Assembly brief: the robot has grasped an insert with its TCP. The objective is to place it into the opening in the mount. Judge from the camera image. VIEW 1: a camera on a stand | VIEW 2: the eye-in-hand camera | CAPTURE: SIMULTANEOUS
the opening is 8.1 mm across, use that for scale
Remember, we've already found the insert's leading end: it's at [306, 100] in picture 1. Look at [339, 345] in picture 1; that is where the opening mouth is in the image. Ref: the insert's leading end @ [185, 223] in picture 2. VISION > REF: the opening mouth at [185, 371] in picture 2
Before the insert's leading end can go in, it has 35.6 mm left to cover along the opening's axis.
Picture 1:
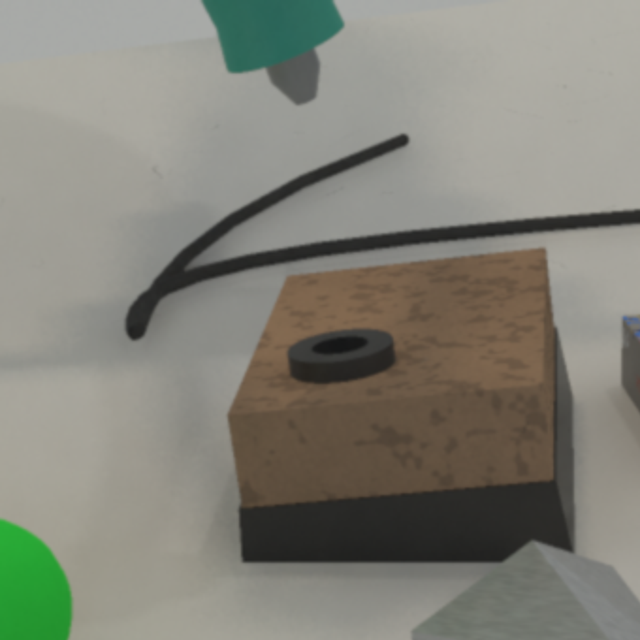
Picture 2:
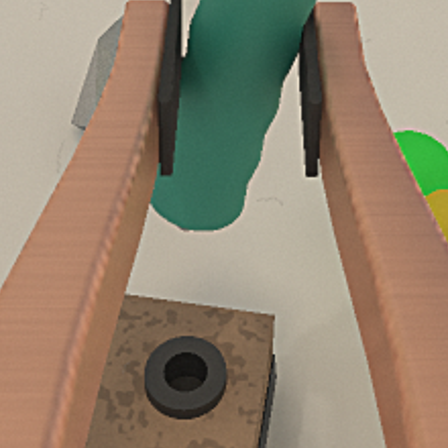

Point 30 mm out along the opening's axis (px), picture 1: [310, 135]
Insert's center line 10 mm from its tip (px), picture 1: [279, 30]
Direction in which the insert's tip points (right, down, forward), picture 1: [0.37, 0.86, 0.36]
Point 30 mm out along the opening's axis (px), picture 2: [183, 267]
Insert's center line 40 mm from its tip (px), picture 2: [243, 41]
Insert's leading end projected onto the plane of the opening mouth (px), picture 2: [186, 349]
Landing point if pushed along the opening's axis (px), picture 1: [341, 354]
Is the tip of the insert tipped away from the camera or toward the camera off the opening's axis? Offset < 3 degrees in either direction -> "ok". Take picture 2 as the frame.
ok
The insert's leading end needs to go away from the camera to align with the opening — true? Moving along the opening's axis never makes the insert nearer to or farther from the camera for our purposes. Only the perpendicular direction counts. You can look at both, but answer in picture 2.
No
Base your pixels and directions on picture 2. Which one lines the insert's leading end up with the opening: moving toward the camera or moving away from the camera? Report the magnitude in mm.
Toward, 4.6 mm
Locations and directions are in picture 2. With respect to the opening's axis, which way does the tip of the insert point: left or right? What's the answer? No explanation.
Left
